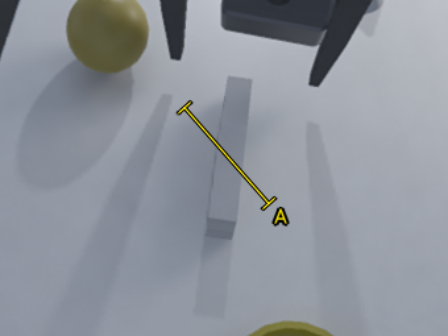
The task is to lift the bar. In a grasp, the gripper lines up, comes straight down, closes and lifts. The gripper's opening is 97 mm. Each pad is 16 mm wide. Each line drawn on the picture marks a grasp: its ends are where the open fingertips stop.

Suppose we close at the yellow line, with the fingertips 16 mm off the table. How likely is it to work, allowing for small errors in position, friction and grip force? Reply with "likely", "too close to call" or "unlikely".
likely
